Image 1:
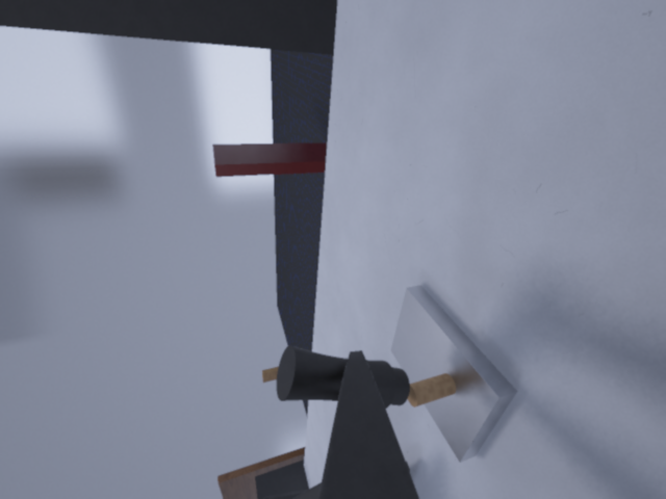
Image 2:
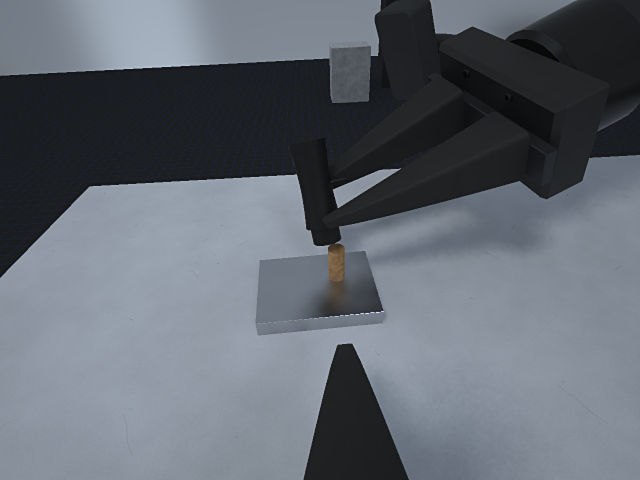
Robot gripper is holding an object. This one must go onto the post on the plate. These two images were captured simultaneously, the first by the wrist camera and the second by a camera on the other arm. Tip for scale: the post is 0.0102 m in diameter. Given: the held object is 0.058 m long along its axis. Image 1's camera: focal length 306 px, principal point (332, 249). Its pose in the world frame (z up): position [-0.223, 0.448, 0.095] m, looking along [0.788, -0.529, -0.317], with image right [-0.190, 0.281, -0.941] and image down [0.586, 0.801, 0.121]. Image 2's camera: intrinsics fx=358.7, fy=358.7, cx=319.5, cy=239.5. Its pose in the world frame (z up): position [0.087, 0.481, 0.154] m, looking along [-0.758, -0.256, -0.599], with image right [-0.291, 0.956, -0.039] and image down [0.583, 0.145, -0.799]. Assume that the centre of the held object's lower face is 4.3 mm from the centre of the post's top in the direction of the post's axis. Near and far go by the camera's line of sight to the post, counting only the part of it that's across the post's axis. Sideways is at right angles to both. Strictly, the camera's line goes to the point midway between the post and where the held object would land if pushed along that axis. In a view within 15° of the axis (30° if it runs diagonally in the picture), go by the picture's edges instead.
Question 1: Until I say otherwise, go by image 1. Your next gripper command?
Tilt the object's back end 17° toward the bottom of the picture and 16° further from the camera, pivoting on its leading end. Move the object 5.3 mm toward the bottom of the picture. Then push it straight on.
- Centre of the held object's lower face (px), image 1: (398, 386)
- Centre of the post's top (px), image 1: (411, 395)
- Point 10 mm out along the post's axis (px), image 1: (392, 401)
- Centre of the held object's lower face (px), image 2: (327, 241)
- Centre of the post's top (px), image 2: (336, 248)
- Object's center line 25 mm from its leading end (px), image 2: (318, 200)
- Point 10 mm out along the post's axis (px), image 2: (336, 234)
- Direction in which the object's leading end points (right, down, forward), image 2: [0.20, 0.94, 0.26]
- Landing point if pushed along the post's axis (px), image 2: (327, 247)
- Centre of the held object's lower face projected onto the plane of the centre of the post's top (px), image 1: (406, 384)

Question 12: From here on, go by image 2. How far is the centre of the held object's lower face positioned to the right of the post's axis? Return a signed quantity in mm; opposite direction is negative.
-5.0

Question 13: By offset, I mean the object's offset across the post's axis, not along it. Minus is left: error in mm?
-5.0 mm
